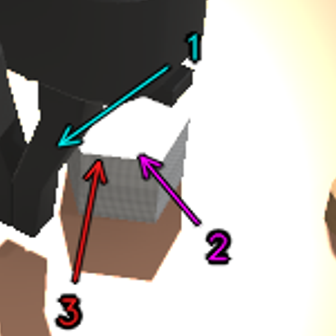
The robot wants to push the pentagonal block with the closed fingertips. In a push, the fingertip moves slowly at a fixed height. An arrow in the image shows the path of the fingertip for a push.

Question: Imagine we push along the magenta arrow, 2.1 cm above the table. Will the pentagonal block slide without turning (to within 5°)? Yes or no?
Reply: Yes
